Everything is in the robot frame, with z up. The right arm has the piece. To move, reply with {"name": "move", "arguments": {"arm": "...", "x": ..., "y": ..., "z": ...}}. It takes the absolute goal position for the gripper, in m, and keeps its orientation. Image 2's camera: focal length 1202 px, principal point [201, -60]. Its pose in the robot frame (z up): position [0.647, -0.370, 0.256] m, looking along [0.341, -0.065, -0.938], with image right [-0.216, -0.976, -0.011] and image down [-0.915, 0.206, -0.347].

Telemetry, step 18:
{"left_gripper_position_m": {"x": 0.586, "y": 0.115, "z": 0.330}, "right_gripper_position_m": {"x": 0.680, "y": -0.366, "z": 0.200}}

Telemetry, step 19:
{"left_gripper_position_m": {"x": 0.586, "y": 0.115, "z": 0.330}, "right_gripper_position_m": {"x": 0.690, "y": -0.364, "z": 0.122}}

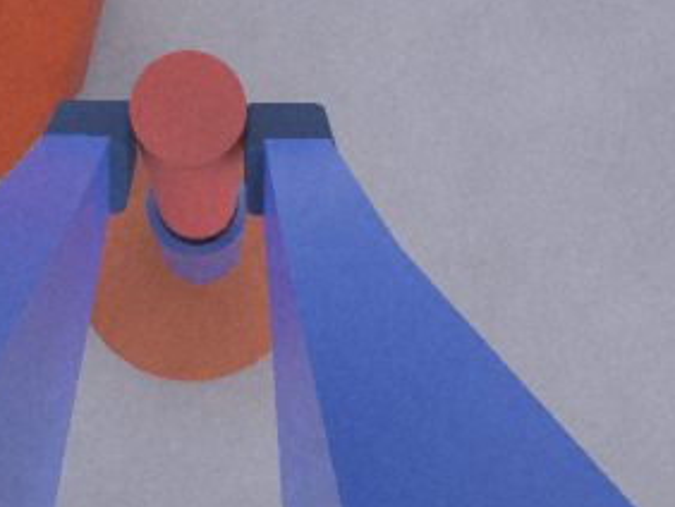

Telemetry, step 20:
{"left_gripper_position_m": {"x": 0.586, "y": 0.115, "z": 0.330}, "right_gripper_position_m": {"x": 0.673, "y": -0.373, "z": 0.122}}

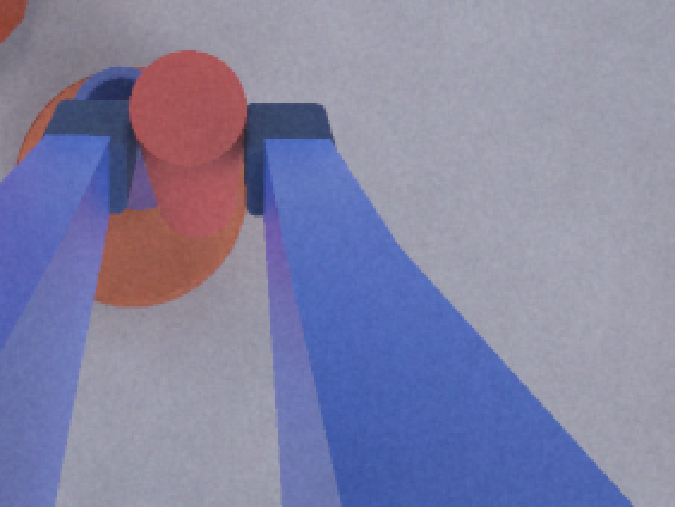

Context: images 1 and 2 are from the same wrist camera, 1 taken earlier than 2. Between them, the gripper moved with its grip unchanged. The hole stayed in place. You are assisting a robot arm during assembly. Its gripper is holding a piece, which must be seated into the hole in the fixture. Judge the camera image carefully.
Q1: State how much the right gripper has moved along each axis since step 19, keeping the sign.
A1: {"x": -0.017, "y": -0.009, "z": 0.000}
